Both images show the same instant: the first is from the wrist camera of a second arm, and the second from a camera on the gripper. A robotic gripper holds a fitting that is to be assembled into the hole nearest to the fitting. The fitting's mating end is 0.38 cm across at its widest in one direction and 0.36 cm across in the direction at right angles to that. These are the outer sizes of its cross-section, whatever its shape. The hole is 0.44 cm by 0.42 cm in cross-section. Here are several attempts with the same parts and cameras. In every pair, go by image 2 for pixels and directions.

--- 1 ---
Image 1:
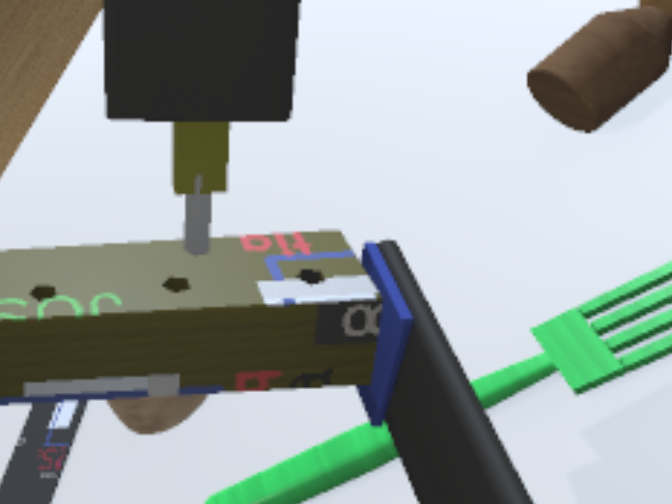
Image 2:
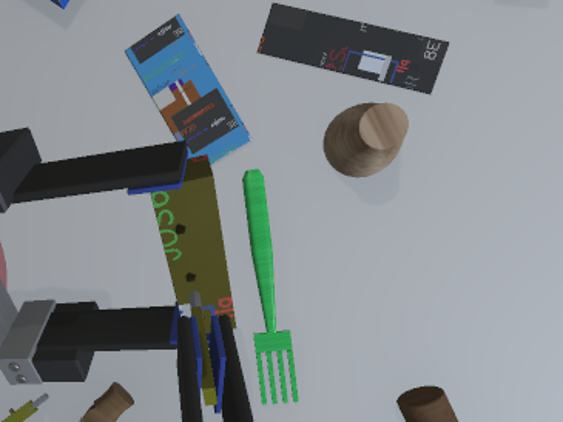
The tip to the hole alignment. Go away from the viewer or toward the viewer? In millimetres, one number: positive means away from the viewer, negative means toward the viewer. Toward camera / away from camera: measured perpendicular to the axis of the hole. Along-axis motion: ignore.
-3
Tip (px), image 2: (194, 294)

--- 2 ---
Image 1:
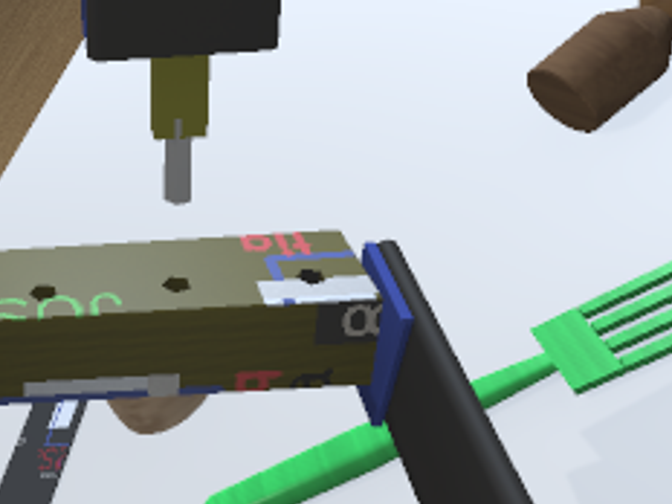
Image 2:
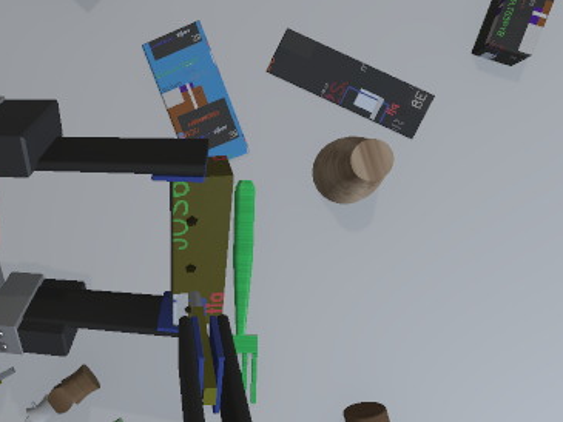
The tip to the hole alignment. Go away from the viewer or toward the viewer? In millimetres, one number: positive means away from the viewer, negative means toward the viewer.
0
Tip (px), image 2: (194, 294)

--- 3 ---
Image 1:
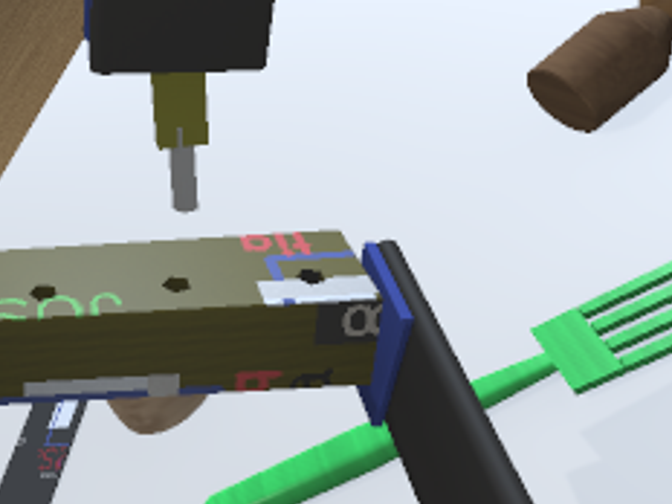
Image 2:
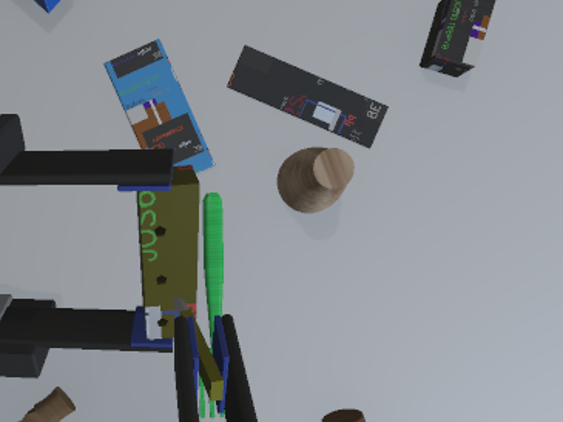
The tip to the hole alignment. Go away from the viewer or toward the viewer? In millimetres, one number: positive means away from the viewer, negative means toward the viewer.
-3
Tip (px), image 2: (178, 301)

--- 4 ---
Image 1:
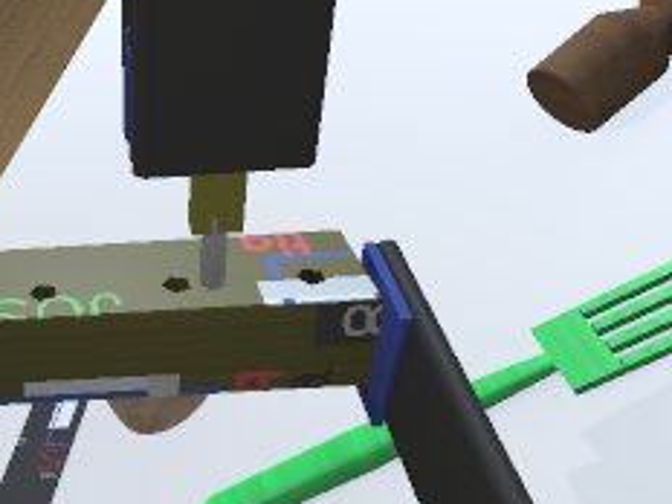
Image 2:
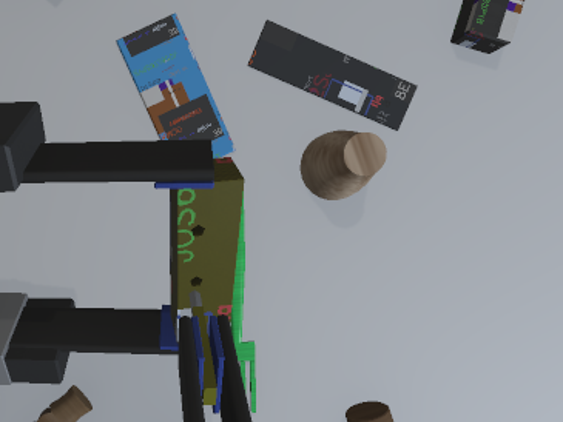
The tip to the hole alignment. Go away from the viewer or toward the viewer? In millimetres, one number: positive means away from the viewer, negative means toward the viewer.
-5
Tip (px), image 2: (194, 294)

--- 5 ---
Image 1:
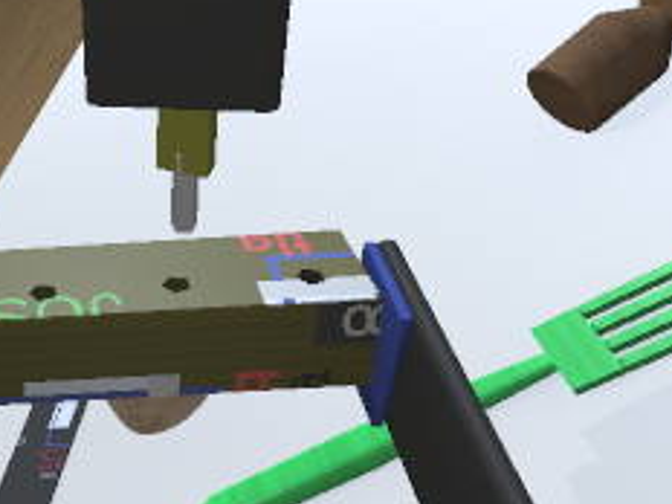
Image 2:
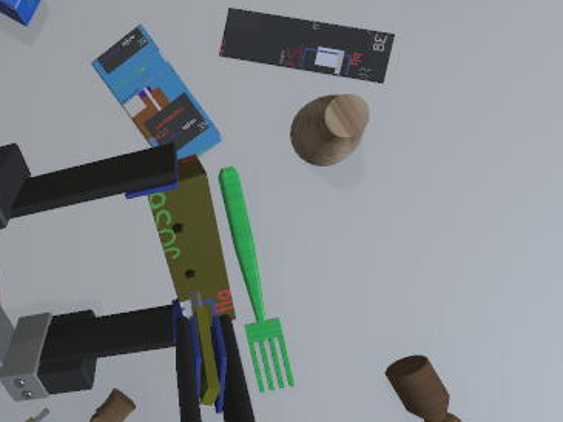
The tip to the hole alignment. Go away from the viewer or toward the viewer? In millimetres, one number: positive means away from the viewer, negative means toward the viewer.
-1
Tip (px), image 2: (194, 294)
